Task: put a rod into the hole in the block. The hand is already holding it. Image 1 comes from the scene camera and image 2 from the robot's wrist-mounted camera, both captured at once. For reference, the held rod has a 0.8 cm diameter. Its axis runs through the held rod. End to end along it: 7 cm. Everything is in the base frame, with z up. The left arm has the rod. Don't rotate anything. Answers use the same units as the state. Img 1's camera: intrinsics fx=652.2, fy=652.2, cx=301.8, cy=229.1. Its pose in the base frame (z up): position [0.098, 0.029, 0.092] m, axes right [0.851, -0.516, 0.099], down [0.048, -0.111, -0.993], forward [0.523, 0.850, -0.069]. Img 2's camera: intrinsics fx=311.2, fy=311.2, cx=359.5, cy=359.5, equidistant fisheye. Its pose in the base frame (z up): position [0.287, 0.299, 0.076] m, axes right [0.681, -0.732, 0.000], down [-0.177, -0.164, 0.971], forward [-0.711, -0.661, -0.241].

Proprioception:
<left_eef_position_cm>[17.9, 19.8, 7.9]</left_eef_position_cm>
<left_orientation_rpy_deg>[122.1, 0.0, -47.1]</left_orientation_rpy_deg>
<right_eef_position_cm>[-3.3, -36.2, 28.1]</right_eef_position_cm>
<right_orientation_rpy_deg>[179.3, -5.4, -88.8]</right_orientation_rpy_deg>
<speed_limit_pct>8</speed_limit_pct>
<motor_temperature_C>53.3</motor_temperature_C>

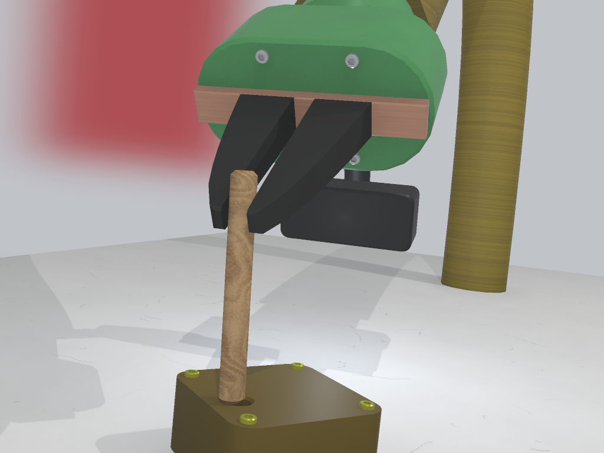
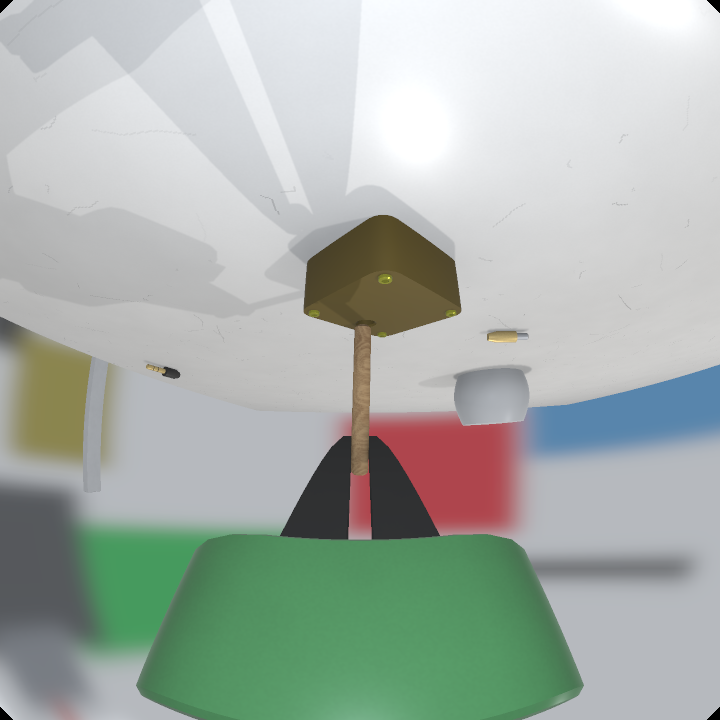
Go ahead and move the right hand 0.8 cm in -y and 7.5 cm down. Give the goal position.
[-3.3, -37.0, 20.6]
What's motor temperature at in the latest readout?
53.3 C
